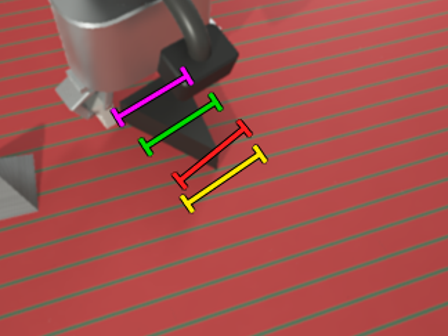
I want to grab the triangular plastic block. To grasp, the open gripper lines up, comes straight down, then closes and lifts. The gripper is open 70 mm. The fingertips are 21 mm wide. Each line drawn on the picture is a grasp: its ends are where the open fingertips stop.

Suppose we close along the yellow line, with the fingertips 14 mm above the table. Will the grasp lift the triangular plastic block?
No.
